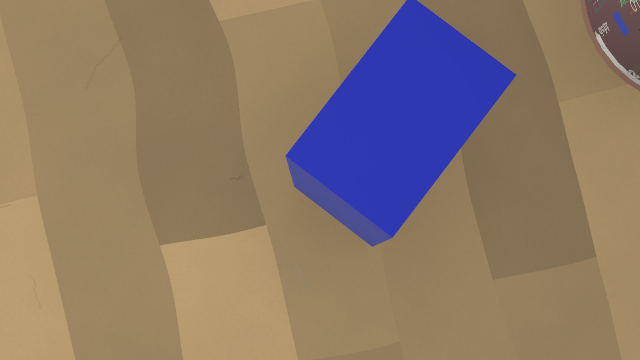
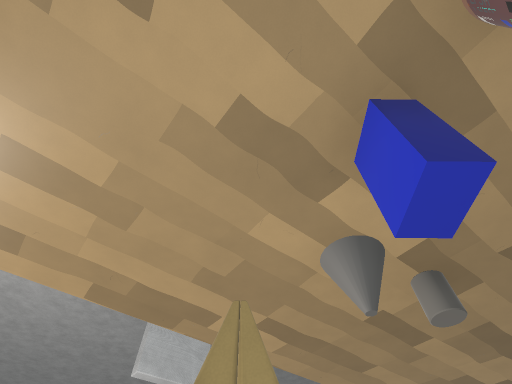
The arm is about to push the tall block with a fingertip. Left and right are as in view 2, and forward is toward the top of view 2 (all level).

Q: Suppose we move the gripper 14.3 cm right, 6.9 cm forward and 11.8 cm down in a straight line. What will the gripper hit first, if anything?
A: The tall block
